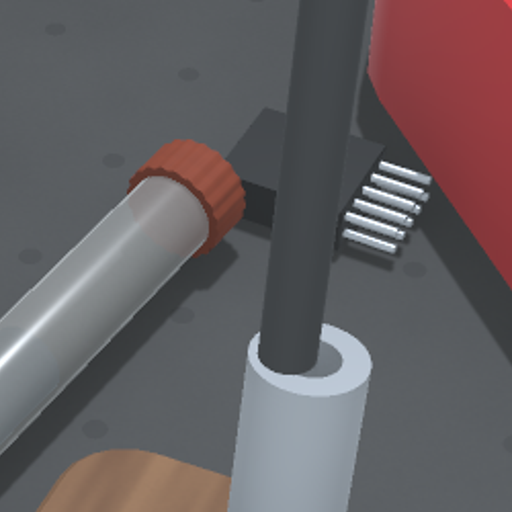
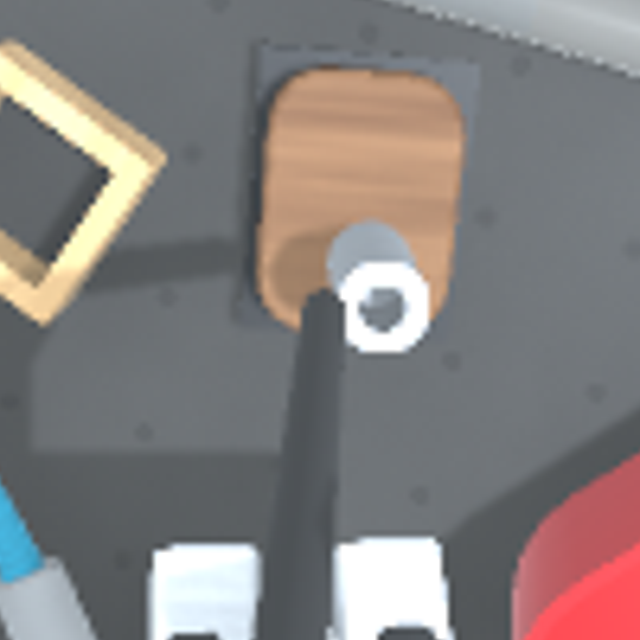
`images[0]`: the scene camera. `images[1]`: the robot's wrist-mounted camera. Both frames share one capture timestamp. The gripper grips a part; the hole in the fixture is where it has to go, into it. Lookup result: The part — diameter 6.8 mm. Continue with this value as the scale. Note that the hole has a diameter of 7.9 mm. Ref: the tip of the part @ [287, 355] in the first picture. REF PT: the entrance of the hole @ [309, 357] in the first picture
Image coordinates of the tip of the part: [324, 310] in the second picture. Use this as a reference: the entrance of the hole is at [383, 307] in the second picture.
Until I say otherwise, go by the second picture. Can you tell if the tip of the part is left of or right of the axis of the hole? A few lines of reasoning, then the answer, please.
Tip at [324, 310], hole at [383, 307]
Gap along the axis ≈ 6.7 mm
Pushed straight in, it lands at [322, 300]
Its miss has a component of 60.6 px left
Scale that way ≈ 6.41 px/mm
Offset = 60.6 / 6.41 = 9.5 mm
Answer: left
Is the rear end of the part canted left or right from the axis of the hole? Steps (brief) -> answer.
Tip at [324, 310]
50 mm back along its center line: [314, 405]
If it were straight, that would be at [340, 405]
The difference has a component of 25.4 px left
At about 8.02 px/mm, that's 25.4 / 8.02 = 3.2 mm
Its rear end leans asin(3.2 / 50) = 4° that way, so its tip points right
Answer: left
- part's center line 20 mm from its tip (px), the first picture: [306, 213]
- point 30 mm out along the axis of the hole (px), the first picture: [342, 141]
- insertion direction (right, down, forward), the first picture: [-0.06, 0.82, 0.56]
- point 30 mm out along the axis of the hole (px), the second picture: [398, 358]
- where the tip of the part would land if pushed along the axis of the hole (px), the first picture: [280, 401]
